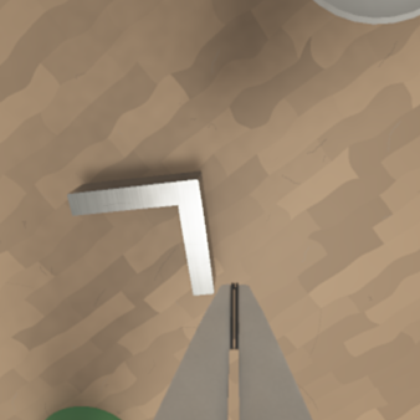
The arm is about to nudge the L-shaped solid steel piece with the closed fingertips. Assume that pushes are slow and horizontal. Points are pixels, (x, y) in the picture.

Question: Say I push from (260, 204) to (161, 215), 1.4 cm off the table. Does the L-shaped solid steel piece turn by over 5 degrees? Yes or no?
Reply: No
